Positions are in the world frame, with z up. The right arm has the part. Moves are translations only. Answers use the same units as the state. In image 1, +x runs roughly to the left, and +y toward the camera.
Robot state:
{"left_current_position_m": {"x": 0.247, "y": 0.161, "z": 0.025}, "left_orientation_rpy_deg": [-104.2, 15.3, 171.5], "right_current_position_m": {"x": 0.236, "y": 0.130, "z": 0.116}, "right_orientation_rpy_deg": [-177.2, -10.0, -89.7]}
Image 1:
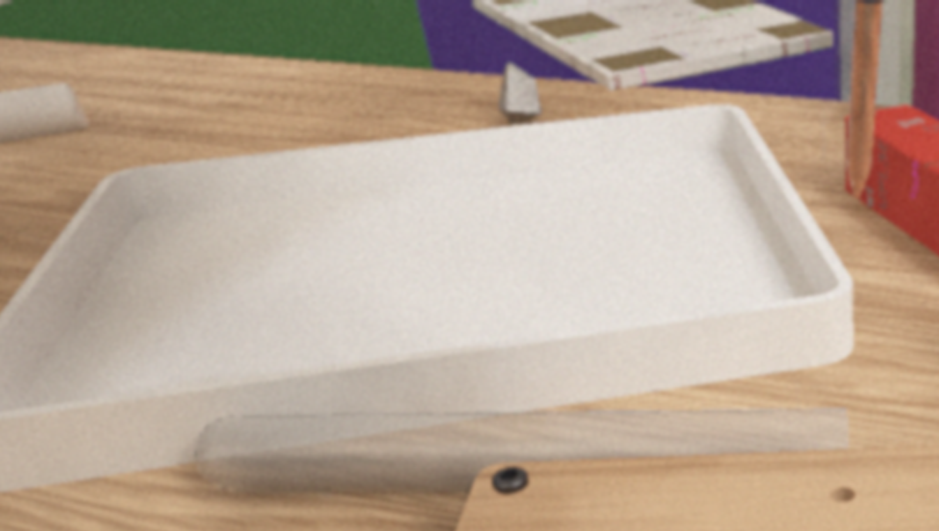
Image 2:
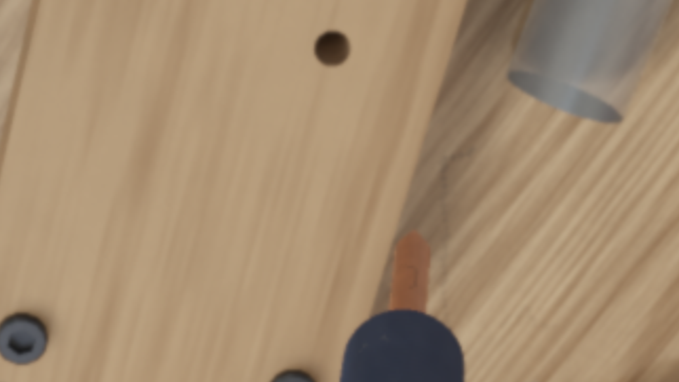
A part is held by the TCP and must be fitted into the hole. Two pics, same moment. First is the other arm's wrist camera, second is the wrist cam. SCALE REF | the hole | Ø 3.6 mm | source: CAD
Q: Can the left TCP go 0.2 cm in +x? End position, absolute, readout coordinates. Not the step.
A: {"x": 0.249, "y": 0.161, "z": 0.025}
